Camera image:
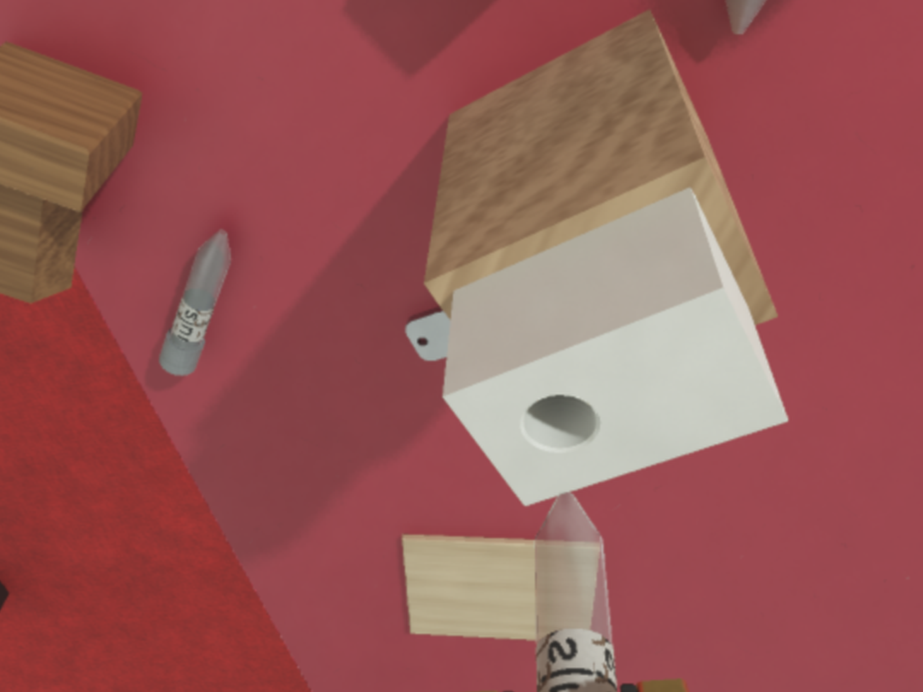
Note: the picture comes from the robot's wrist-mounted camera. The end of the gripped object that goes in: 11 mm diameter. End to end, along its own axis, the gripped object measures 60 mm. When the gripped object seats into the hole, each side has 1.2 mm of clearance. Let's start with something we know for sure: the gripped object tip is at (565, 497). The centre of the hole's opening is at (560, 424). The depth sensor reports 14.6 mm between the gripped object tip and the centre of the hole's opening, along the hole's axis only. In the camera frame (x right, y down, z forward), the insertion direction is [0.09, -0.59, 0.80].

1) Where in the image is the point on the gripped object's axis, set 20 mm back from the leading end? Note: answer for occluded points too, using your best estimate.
(571, 596)
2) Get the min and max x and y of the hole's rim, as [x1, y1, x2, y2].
[523, 397, 597, 450]
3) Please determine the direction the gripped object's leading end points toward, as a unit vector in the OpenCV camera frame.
[0.09, -0.59, 0.80]
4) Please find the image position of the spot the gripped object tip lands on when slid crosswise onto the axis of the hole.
(563, 484)
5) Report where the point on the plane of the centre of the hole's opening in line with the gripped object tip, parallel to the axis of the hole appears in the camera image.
(562, 437)
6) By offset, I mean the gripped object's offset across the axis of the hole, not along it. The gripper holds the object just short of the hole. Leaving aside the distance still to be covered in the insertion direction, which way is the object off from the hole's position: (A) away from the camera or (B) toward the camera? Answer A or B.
A
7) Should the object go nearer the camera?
Yes
